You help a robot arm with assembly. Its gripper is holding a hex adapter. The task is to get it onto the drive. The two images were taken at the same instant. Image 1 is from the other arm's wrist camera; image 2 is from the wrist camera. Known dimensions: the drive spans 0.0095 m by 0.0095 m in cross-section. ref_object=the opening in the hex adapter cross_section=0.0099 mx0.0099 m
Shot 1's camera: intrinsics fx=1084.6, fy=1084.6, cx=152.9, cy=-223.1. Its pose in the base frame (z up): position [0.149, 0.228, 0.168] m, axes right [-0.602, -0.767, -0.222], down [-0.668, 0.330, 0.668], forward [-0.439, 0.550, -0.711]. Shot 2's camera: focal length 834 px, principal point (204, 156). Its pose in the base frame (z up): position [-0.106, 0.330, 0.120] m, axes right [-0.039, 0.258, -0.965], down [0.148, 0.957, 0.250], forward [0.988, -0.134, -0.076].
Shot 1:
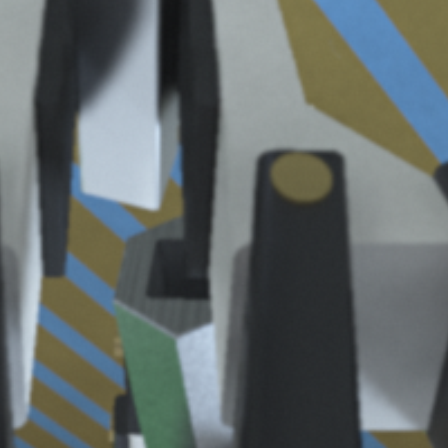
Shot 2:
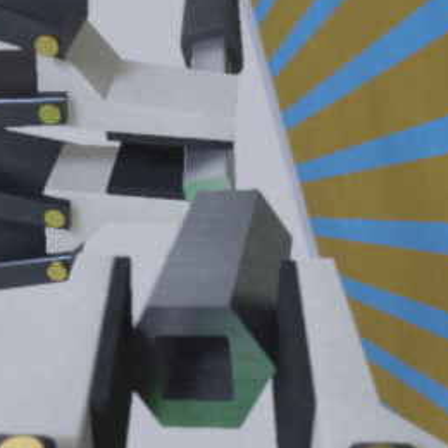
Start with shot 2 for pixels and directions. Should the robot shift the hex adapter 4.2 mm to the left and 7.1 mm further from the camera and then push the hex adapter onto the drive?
Not yet. Swing the hex adapter's rear end 8° to the right and 9° further from the camera, pivoting on its leading end. Twist it 7° anticlockwise, as seen from its rear end. Then make that move, and slide it straight on.
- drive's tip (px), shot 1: (130, 168)
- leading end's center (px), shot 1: (186, 268)
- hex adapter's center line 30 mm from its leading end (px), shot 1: (214, 421)
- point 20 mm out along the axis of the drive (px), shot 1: (131, 272)
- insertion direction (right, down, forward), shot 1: [0.01, -0.85, -0.52]
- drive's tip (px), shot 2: (210, 198)
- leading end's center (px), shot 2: (232, 238)
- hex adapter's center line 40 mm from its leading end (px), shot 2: (194, 368)
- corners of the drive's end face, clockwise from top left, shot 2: (181, 183), (227, 174), (237, 213), (193, 222)
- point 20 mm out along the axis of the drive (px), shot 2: (209, 255)
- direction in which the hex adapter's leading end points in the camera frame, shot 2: [0.15, -0.33, 0.93]
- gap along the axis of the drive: 24.7 mm
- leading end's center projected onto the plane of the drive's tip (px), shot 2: (230, 168)
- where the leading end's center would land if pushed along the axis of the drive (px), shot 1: (191, 142)
